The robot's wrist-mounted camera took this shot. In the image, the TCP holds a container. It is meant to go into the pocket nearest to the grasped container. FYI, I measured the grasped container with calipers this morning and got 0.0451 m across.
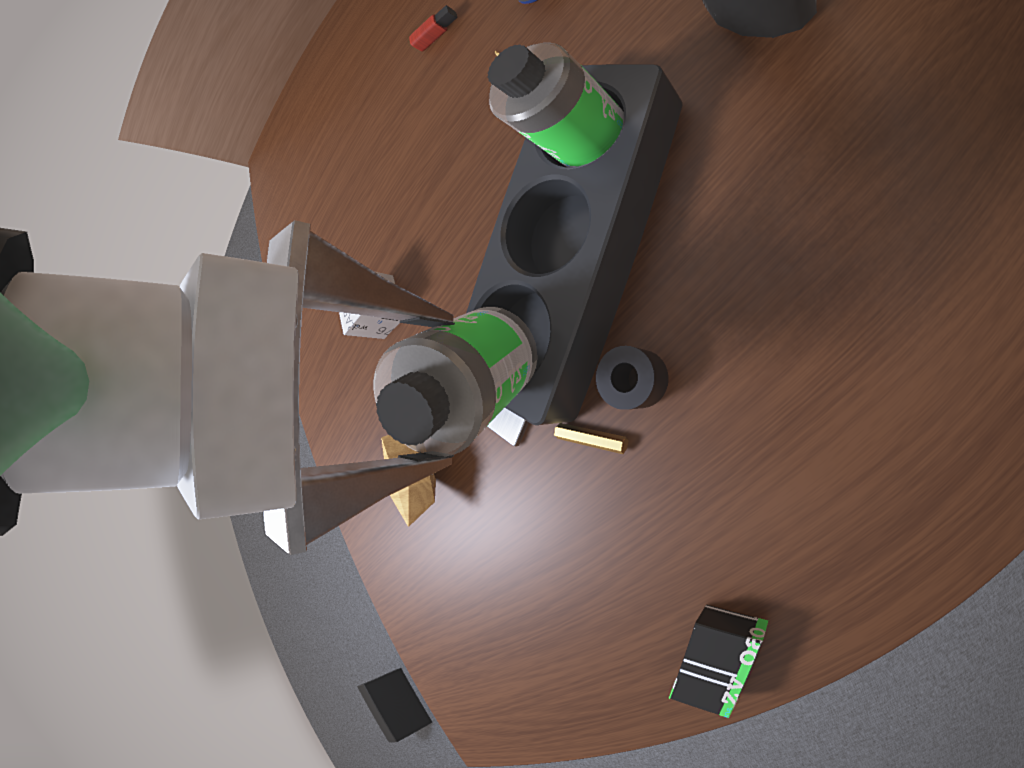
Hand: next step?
Swing the container's rear end 16° toward the top of the picture and 22° away from the viewer, pivoting on its leading end. Shift the container 10.1 mm toward the top of the picture. Then guide it straight in.

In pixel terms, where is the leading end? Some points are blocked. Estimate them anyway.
(494, 351)

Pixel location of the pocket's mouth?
(506, 332)

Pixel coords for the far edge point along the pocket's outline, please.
(470, 328)

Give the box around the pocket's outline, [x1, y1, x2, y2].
[470, 284, 547, 383]

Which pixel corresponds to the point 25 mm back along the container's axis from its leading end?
(473, 365)

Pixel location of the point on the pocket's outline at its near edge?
(547, 338)

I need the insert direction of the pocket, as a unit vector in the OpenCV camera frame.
[0.63, 0.02, 0.78]

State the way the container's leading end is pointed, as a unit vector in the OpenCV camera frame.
[0.33, -0.32, 0.89]

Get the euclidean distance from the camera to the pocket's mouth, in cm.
22.0 cm

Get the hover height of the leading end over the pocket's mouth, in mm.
9.4

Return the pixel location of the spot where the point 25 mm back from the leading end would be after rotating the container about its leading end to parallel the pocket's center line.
(457, 347)

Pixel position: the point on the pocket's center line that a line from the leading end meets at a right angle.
(494, 330)
